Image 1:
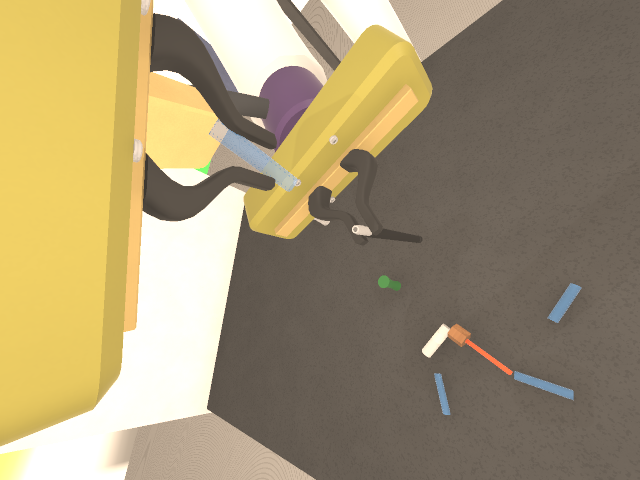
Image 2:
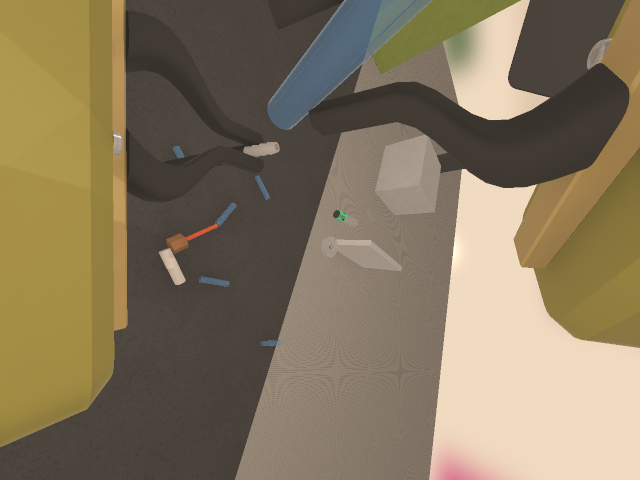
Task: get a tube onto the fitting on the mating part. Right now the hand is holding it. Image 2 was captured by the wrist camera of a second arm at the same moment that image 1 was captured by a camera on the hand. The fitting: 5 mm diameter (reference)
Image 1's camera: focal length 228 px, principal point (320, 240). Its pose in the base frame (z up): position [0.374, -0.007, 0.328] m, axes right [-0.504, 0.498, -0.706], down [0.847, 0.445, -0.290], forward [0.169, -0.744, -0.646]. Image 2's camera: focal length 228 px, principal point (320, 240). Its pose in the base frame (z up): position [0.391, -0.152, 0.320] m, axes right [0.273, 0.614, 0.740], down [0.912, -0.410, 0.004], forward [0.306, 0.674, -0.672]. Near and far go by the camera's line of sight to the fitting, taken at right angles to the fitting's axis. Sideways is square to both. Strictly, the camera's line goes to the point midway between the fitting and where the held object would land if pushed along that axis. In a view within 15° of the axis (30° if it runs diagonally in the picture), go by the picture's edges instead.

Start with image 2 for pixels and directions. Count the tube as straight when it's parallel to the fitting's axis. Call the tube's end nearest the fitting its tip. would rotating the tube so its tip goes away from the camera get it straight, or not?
no
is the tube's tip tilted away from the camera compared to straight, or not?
yes
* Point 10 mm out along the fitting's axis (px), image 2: (298, 143)
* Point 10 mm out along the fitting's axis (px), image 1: (345, 227)
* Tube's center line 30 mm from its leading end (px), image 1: (236, 142)
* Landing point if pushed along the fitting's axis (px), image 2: (217, 130)
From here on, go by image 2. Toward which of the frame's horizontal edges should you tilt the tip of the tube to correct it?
Toward the top edge
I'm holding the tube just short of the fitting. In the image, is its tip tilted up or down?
Down
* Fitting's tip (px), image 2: (276, 147)
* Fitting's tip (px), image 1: (355, 229)
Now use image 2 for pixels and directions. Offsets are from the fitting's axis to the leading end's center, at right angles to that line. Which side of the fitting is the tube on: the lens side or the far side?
the lens side
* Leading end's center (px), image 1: (292, 185)
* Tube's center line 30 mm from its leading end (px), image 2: (373, 13)
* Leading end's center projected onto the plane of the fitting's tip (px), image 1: (320, 194)
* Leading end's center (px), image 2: (281, 114)
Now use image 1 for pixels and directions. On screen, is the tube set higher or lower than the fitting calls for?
higher
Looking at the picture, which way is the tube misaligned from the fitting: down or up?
Up
